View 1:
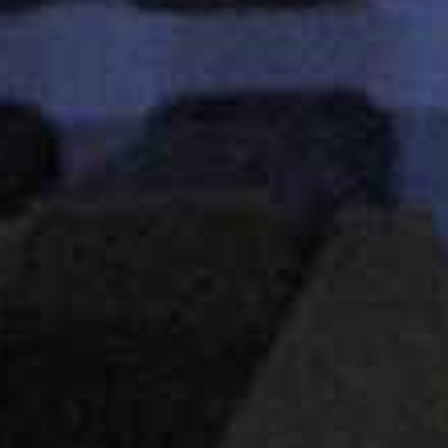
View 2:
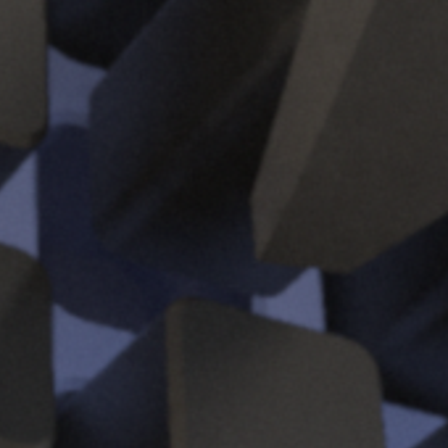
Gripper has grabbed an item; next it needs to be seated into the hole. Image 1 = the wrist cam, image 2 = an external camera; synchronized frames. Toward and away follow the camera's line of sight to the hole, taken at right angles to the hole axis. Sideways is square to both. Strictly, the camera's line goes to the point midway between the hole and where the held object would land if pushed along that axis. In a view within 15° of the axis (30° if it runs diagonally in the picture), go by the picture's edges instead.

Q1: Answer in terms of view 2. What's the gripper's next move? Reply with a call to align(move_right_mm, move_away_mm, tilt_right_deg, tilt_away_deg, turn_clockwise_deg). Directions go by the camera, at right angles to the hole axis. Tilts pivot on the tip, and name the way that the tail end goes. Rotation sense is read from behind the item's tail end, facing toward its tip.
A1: align(0.4, -0.5, 0, 0, 0)
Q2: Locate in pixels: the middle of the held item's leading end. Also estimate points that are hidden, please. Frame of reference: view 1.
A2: (247, 241)
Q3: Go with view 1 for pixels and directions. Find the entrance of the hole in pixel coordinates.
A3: (267, 227)
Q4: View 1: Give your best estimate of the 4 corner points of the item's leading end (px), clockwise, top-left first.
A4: (145, 132), (354, 125), (352, 352), (137, 360)
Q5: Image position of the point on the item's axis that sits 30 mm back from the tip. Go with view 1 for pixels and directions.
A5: (160, 334)
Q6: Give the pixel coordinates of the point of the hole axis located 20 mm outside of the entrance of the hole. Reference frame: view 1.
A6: (217, 282)
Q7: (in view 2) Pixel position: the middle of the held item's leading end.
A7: (182, 193)
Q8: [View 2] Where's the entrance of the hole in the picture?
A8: (149, 233)
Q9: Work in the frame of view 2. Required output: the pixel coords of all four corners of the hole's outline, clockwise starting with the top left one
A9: (39, 106), (249, 168), (263, 363), (42, 303)
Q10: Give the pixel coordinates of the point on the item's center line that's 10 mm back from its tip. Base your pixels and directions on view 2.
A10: (250, 125)
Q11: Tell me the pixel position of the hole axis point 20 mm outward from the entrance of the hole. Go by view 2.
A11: (285, 96)
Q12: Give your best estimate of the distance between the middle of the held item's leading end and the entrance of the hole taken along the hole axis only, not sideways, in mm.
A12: 5.3 mm
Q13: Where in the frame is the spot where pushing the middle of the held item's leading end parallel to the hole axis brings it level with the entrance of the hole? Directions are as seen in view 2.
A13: (149, 227)
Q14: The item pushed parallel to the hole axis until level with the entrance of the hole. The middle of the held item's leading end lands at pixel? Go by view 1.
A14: (259, 228)
